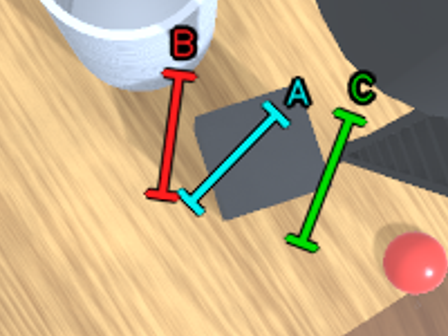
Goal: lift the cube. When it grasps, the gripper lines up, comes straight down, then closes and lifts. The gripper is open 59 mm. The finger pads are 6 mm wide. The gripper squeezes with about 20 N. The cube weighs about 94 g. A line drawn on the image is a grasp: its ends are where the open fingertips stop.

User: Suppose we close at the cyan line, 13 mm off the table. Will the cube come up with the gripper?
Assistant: No.
